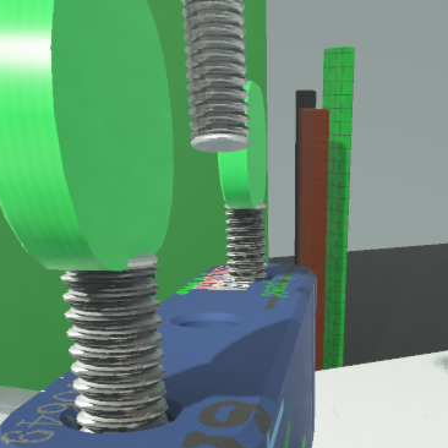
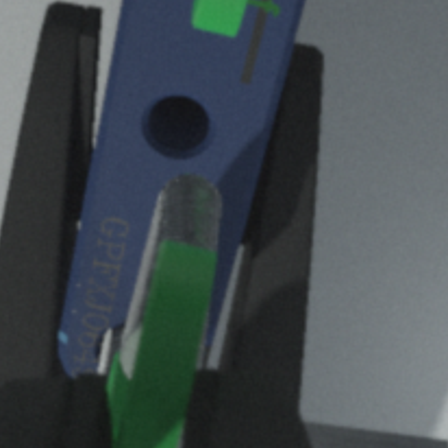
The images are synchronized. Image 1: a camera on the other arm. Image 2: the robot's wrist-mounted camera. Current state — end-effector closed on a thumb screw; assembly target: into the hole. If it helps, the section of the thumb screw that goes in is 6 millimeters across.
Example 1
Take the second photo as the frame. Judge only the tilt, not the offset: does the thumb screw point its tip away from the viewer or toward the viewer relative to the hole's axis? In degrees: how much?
11° away

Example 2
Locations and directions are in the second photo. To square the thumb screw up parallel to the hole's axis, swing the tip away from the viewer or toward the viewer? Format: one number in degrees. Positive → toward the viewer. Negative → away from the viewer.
11

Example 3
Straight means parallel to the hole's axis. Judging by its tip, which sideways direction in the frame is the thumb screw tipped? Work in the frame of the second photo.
Right

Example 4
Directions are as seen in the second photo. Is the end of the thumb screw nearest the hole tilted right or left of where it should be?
right

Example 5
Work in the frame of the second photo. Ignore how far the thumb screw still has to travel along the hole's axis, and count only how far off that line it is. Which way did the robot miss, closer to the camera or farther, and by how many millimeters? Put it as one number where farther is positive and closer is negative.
-1.0 mm

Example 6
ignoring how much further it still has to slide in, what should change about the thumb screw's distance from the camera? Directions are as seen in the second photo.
make it farther

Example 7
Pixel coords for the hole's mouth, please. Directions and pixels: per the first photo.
[208, 319]

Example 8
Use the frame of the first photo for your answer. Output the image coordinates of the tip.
[221, 146]

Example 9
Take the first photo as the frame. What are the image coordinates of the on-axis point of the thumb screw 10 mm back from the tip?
[214, 36]

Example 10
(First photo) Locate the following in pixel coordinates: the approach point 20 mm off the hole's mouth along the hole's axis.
[199, 110]

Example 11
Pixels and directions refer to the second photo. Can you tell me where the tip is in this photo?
[190, 202]

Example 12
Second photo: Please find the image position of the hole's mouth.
[178, 126]

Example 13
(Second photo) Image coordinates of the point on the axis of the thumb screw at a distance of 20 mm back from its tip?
[174, 284]

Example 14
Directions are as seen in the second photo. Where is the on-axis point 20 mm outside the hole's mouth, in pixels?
[167, 226]

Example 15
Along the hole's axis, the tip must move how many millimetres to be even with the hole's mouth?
16.9 mm

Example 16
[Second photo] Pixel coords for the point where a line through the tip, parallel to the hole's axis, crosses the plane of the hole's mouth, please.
[197, 120]

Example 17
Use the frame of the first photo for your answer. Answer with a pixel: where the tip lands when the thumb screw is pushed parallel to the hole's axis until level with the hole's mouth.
[226, 317]

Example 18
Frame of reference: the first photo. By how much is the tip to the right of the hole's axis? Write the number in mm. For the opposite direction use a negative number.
1.9

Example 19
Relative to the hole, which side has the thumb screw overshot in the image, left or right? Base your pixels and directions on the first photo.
Right
